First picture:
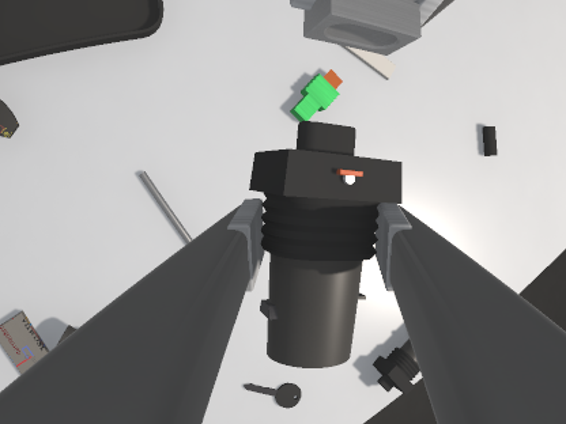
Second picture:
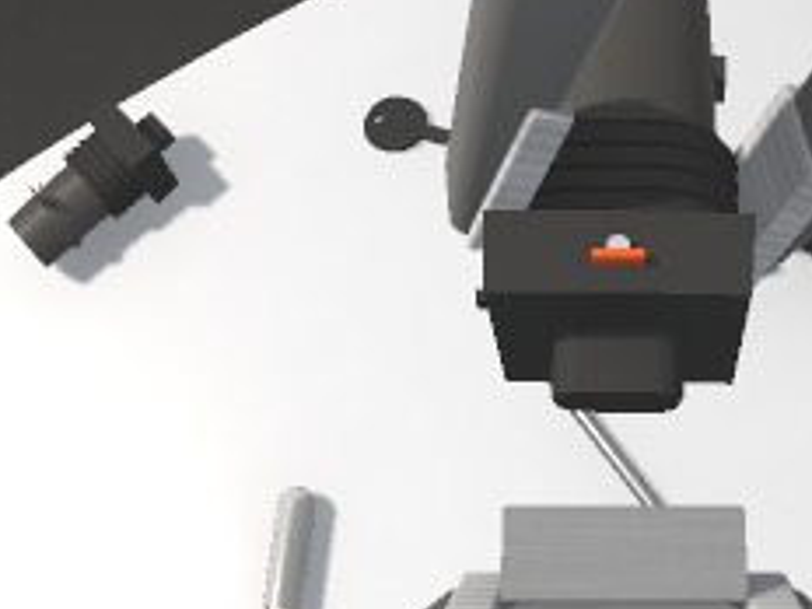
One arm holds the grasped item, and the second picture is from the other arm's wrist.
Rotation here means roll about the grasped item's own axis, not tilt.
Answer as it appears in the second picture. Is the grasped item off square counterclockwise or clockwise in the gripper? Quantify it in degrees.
counterclockwise, 25°
